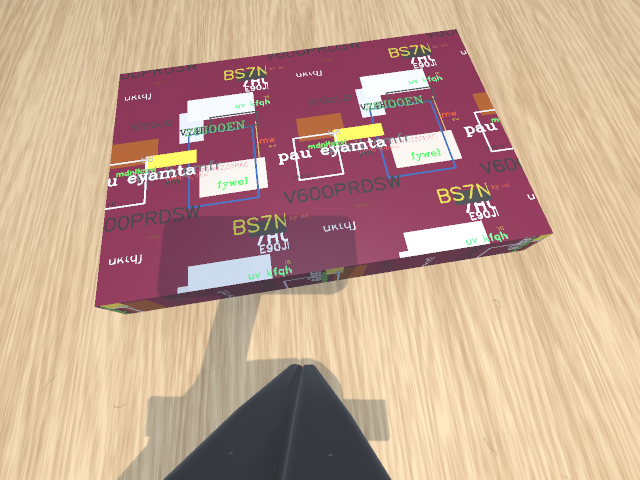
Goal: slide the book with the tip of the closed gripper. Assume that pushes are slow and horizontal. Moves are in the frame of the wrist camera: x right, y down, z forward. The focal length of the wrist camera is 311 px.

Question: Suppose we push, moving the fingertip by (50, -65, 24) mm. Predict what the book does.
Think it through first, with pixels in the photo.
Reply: The push goes from (302, 369) to (411, 211).
In the photo, it goes mostly up.
The center of mass is at (309, 156). Projected to the push's height, it's at (309, 161).
The push's line passes right of the center of mass.
Pushing up, right of the center of mass, turns it counterclockwise.
Answer: It slides, and turns counterclockwise by about 15° (seen from above).
